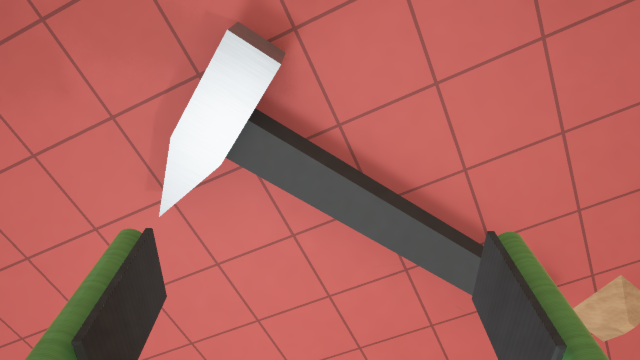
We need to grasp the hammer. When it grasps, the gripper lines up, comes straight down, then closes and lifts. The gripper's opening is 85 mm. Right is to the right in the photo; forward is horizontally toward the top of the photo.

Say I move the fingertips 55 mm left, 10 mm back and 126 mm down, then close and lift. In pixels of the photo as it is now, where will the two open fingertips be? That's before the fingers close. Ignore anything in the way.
[141, 130] and [297, 131]

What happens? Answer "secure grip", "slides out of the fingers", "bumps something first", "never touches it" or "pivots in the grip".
bumps something first

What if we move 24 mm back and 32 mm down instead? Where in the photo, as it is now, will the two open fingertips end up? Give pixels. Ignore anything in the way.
[202, 261] and [438, 263]

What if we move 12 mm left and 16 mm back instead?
[129, 307] and [427, 310]
